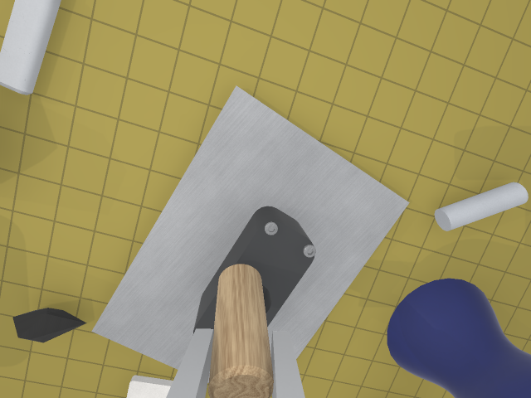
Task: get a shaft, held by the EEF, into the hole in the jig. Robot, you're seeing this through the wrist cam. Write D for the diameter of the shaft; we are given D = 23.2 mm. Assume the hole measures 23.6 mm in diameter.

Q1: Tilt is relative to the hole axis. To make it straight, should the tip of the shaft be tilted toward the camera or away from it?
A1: The tip should be tilted 9° away from the camera.

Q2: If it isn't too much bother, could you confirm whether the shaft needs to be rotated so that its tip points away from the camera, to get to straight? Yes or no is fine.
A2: Yes
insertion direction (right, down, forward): [-0.09, -0.22, 0.97]
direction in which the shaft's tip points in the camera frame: [-0.09, -0.37, 0.93]

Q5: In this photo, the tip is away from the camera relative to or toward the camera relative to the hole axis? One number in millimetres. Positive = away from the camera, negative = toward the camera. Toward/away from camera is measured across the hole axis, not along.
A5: -14.5

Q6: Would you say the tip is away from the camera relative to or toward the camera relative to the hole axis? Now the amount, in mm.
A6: 14.5 mm toward
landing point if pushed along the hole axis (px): (240, 278)
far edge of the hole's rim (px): (251, 320)
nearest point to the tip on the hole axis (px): (250, 303)
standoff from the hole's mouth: 1.6 mm

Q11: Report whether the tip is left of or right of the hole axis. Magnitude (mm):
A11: 5.3 mm left
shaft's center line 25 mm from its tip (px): (240, 313)
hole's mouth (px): (250, 301)
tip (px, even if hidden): (240, 279)
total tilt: 9°
